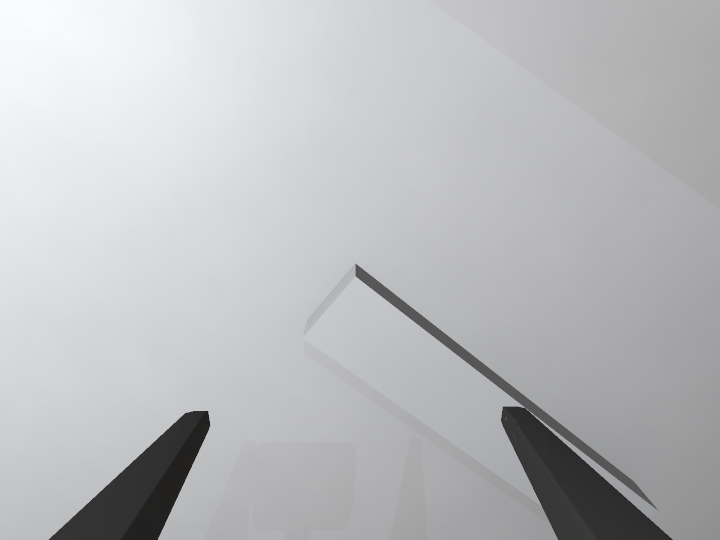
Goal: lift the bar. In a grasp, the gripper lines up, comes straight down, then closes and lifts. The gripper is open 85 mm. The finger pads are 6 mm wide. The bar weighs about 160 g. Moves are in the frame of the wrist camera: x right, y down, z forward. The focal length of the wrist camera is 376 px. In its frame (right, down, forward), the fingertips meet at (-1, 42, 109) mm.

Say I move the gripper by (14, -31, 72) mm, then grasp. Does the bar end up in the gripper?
No

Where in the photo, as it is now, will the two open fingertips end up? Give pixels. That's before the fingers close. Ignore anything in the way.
(299, 294) and (475, 292)

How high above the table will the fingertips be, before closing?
11 mm

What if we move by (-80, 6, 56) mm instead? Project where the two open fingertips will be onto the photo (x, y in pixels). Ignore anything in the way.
(78, 380) and (272, 377)

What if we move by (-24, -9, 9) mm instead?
(145, 378) and (414, 374)
